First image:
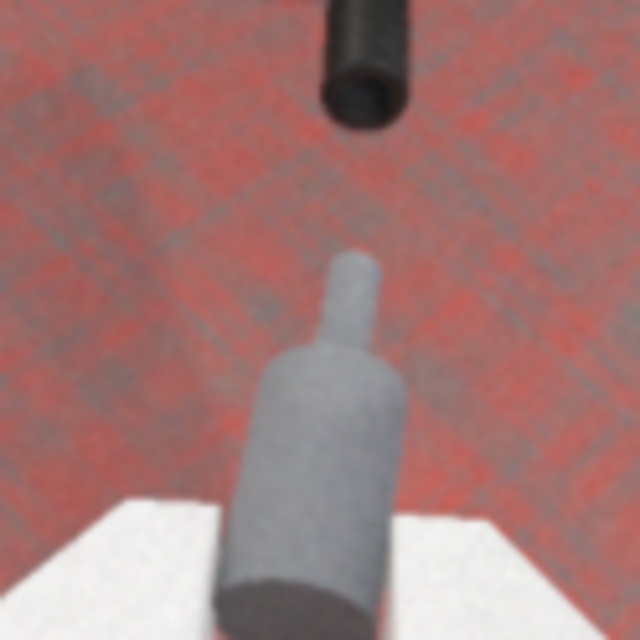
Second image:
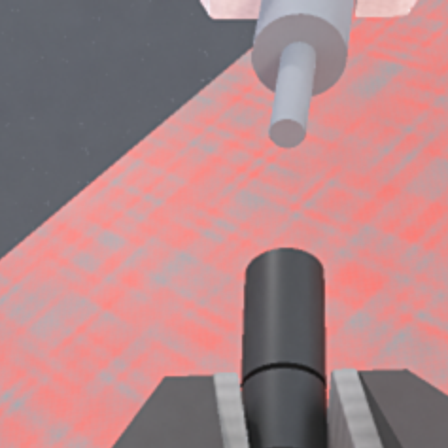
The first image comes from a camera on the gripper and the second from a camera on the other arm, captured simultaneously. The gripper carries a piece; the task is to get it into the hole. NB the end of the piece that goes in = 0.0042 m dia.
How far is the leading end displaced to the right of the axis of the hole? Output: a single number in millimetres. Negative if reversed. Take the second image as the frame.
0
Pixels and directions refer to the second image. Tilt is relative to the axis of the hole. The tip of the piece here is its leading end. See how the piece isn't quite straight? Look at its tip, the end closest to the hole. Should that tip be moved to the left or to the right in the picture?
Right
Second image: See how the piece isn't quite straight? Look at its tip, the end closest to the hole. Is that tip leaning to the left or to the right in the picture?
Left
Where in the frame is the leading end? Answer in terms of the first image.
(356, 269)
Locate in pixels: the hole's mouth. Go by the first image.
(364, 99)
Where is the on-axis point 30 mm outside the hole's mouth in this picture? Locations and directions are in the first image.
(354, 356)
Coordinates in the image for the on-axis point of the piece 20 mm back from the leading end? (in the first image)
(320, 465)
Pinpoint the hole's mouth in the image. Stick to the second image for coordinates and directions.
(284, 272)
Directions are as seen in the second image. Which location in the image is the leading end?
(287, 133)
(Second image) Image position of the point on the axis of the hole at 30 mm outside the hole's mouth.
(286, 80)
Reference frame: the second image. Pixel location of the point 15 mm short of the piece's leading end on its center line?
(300, 48)
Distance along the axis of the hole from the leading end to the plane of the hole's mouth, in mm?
21 mm
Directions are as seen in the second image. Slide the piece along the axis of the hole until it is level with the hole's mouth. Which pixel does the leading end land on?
(285, 273)
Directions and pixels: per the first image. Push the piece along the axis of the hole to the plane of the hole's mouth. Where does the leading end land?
(363, 99)
